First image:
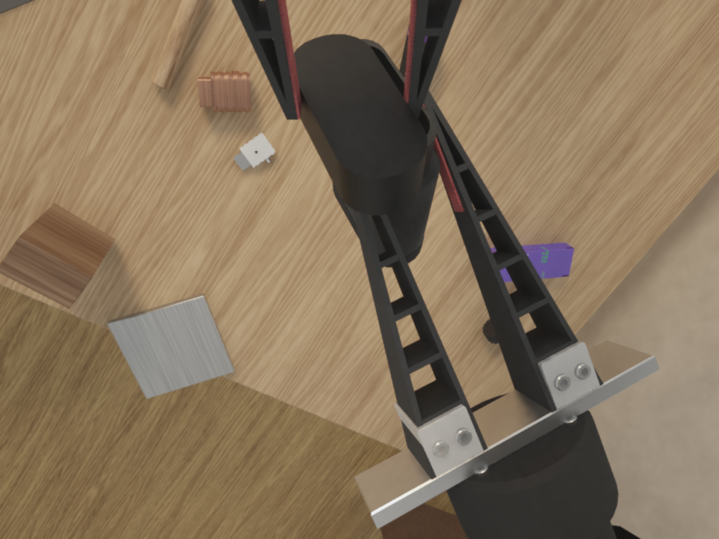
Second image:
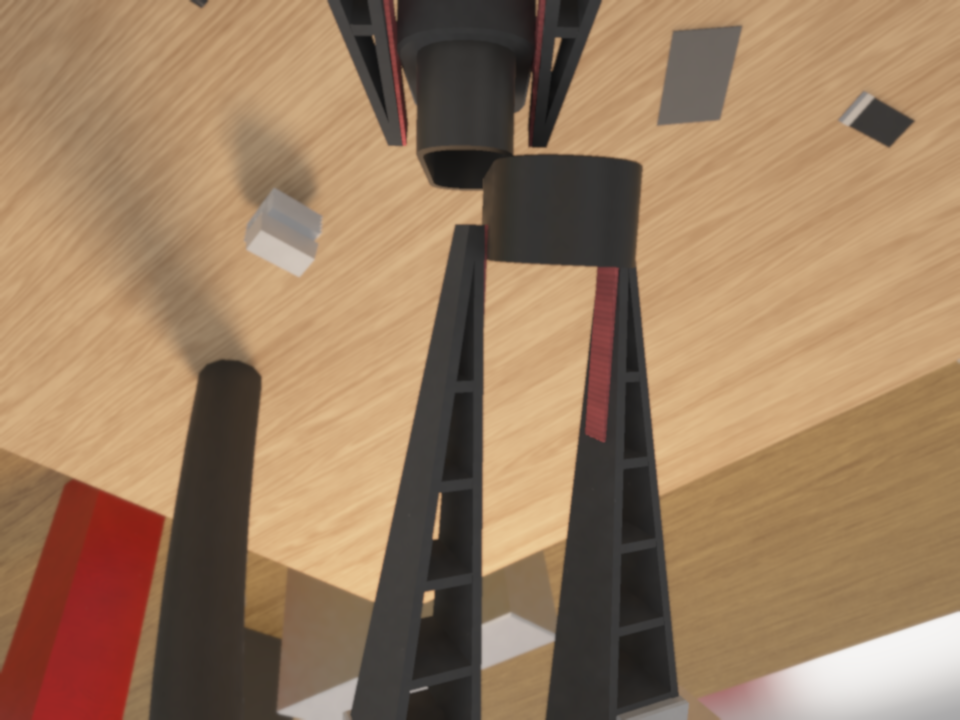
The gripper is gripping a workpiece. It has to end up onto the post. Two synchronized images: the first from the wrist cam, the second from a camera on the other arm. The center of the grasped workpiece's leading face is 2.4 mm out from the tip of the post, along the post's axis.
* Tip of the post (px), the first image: [382, 93]
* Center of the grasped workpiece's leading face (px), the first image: [356, 141]
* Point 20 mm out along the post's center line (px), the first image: [385, 38]
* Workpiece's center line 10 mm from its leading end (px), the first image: [355, 115]
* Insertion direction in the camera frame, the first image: [0.01, 0.39, 0.92]
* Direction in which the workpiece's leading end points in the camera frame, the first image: [0.02, 0.47, 0.88]
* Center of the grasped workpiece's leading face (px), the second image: [552, 172]
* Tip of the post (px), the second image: [467, 172]
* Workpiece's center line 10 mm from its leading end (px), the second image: [549, 231]
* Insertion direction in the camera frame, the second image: [0.01, -1.00, -0.08]
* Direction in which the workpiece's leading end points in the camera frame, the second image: [0.04, -0.99, -0.16]
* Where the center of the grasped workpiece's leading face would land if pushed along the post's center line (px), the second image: [553, 158]
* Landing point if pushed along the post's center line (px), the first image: [356, 147]
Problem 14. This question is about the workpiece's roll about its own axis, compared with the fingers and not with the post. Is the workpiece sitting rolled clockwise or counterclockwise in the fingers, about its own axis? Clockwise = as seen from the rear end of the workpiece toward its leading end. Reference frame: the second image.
Counterclockwise
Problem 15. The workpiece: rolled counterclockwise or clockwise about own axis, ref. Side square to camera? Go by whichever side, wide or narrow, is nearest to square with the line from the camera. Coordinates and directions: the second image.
Clockwise
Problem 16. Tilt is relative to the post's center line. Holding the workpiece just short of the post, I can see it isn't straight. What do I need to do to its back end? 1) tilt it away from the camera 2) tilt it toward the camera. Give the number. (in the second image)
2
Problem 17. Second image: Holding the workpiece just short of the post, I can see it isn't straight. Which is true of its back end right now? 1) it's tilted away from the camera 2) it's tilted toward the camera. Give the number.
1
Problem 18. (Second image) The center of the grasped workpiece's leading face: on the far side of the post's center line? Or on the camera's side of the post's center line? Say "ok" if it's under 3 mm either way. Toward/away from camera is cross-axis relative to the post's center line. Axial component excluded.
Camera's side
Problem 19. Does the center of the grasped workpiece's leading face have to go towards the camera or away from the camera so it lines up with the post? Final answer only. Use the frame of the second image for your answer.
Away
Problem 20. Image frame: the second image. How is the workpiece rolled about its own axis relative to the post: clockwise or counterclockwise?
Clockwise
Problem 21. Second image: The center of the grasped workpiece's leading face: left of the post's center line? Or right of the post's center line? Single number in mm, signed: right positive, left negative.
16
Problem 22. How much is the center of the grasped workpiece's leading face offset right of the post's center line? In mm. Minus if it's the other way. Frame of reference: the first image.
-7
